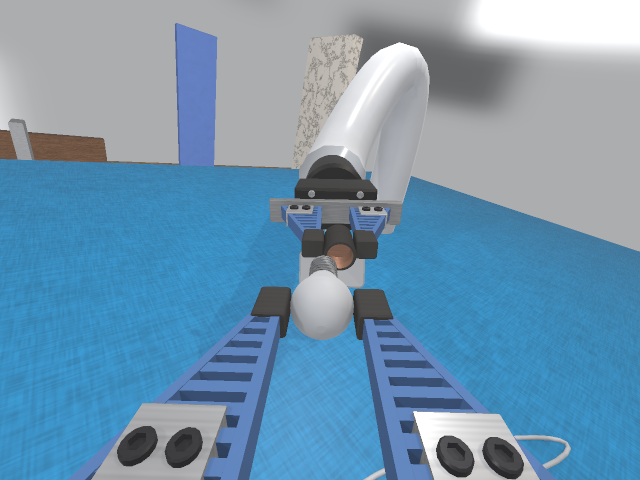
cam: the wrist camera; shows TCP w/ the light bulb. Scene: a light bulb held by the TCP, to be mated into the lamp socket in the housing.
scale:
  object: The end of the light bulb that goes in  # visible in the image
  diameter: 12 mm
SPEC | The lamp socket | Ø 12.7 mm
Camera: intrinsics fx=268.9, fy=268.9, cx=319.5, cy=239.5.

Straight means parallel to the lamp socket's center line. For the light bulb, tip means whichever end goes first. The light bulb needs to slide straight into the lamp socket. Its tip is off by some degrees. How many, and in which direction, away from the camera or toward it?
4 degrees, toward the camera.
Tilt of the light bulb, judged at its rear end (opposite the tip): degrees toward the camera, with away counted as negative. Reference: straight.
-4°
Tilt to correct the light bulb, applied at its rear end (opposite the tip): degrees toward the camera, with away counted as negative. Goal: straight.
4°
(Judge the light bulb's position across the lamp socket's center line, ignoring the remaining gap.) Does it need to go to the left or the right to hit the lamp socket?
right
